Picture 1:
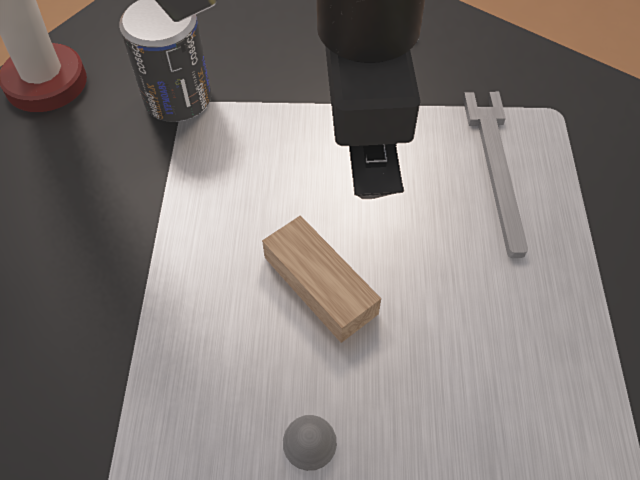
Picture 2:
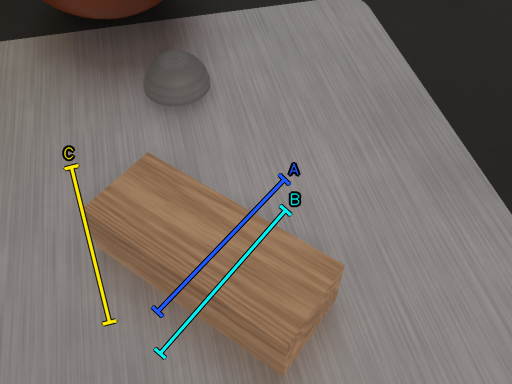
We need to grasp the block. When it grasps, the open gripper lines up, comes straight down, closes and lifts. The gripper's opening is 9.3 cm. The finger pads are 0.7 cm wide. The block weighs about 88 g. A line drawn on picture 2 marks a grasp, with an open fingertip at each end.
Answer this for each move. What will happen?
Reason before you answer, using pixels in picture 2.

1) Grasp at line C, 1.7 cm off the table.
Open fingertips: [71, 167] and [109, 322]
Way in: clear.
The fingers overlap it by 1.4 cm from their tips.
They meet a corner or a slope.
That's too steep for friction to hold.
Answer: It slips out as the fingers close.
